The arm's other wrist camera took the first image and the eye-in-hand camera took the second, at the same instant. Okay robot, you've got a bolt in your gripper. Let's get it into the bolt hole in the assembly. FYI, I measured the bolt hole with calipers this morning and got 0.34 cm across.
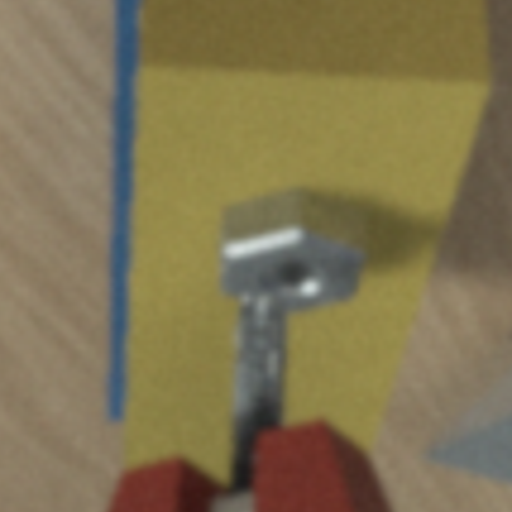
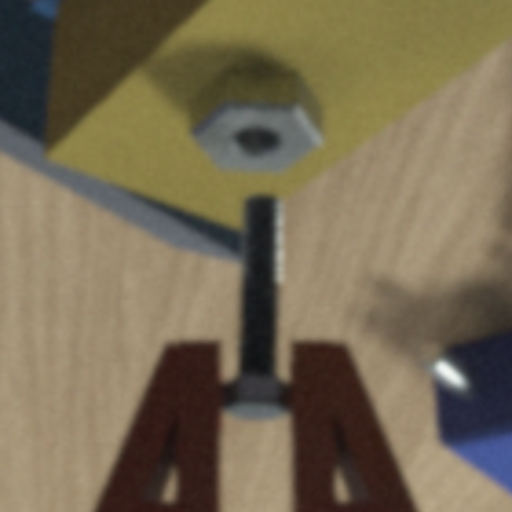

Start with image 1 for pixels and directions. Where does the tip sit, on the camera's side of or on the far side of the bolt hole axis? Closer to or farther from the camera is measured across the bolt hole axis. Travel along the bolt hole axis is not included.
Camera's side

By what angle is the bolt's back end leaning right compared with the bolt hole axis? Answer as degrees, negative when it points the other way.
-2

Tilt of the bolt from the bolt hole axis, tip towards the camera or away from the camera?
Away

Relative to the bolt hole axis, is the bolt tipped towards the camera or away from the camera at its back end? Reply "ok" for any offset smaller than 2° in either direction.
Towards

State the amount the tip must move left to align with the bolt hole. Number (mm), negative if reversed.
-2

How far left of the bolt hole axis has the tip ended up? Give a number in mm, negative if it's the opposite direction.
2

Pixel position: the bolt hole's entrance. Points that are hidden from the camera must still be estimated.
(291, 278)

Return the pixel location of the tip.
(263, 309)

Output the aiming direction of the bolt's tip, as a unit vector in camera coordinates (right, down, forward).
[0.04, -0.83, 0.55]

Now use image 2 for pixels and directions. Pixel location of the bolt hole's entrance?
(256, 142)

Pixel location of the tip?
(262, 201)

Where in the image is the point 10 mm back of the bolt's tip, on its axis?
(258, 328)

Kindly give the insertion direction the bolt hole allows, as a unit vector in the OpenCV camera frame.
[0.00, -0.90, 0.44]

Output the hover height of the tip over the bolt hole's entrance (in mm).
3

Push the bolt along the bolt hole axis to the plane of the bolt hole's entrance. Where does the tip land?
(262, 162)

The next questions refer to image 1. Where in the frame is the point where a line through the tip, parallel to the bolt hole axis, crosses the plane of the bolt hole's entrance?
(262, 260)
